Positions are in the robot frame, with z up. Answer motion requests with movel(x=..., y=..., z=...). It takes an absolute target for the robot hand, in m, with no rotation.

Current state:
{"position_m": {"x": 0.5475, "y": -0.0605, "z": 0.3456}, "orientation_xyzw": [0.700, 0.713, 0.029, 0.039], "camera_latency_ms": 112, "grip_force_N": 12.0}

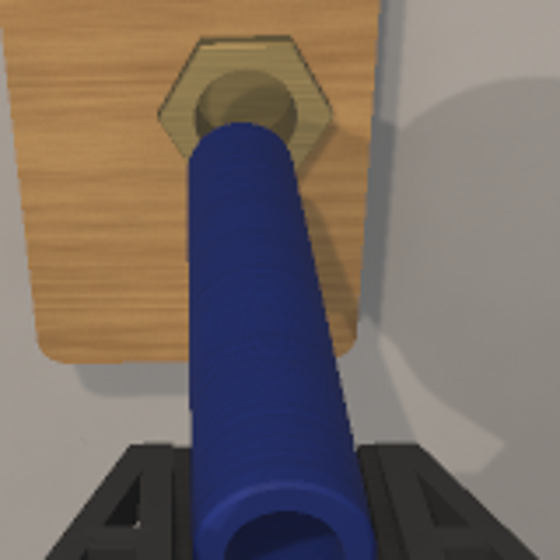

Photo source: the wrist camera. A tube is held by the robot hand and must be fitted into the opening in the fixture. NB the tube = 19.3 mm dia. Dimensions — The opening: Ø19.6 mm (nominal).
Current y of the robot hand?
-0.0605
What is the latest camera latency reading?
112 ms
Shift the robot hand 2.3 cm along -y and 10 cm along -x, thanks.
movel(x=0.4475, y=-0.0835, z=0.3456)
